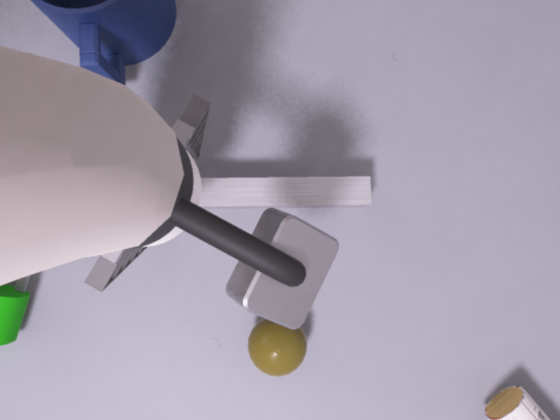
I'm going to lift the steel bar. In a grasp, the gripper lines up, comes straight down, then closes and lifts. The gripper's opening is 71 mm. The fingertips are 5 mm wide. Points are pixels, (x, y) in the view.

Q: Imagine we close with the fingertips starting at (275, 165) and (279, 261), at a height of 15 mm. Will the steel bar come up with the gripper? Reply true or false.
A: true
